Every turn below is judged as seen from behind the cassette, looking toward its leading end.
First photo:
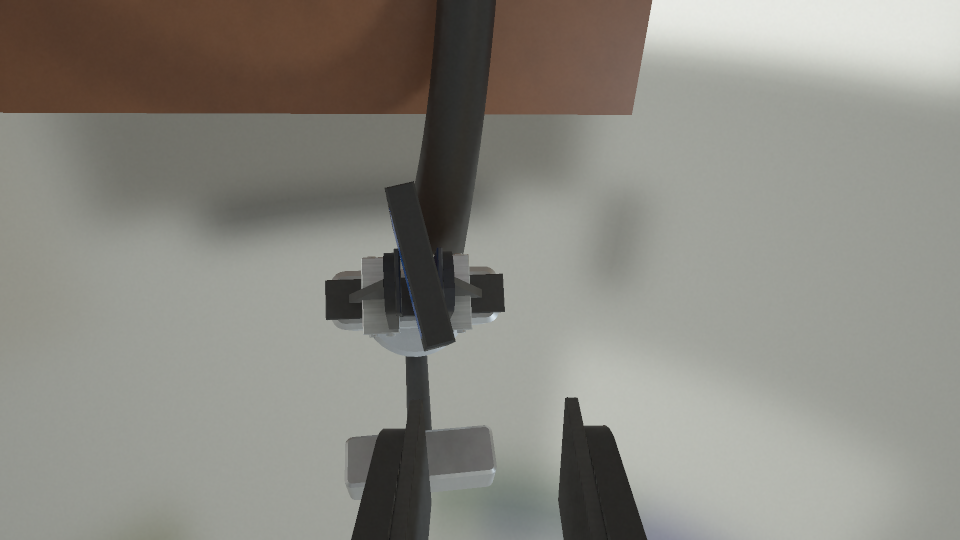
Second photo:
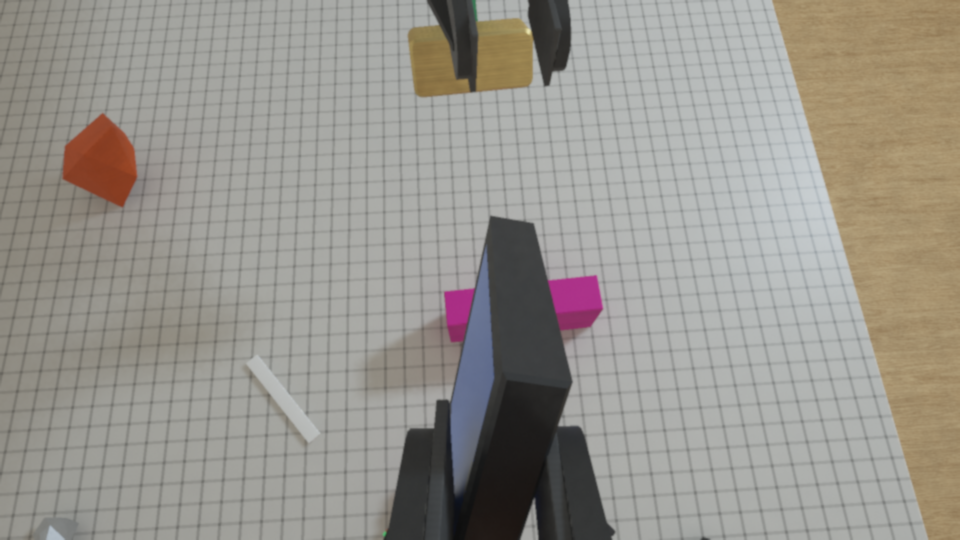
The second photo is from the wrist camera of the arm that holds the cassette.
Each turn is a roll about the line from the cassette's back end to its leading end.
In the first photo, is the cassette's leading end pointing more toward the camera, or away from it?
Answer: toward
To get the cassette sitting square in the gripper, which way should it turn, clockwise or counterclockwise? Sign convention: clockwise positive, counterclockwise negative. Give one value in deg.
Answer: -12
